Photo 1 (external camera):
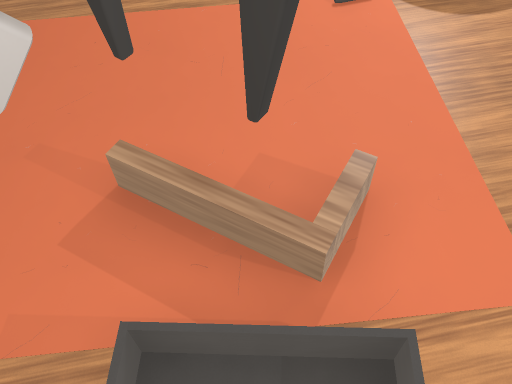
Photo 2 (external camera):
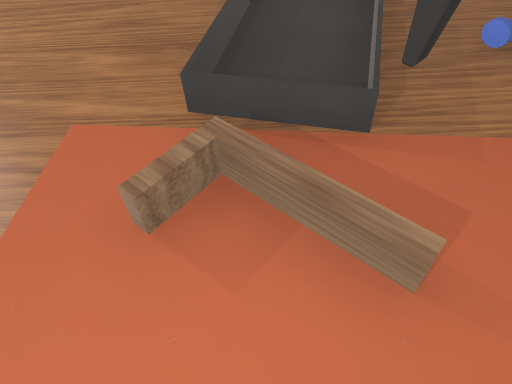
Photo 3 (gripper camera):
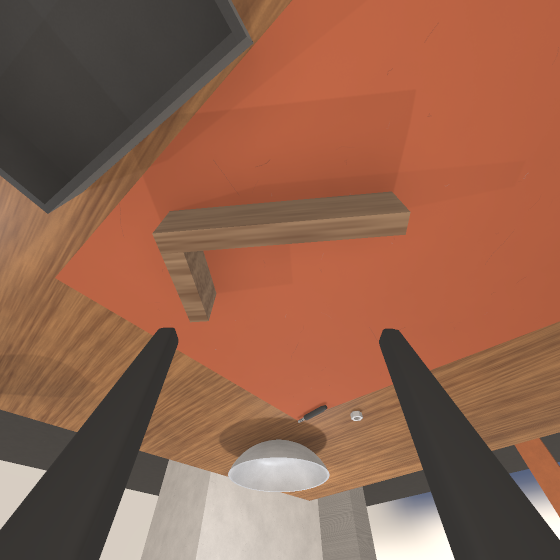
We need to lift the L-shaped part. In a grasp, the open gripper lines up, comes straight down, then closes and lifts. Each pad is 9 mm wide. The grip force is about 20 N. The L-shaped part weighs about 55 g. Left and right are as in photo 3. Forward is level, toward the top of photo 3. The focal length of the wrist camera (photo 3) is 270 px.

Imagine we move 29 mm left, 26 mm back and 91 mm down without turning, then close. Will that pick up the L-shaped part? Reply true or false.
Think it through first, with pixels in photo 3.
Open fingertips: (184, 253) and (288, 254)
Their height above the table: 20 mm
Way in: a finger hits the L-shaped part at (179, 267).
Answer: false
